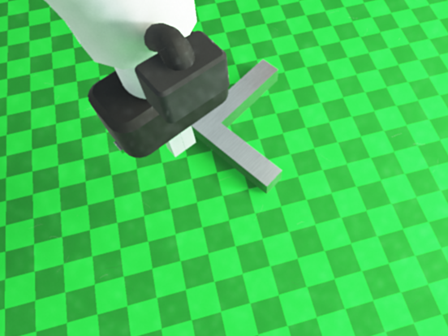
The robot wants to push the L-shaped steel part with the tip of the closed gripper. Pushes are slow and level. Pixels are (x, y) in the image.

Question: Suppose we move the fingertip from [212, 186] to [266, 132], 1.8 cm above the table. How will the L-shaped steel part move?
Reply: It slides, and turns counterclockwise by about 30° (seen from above).
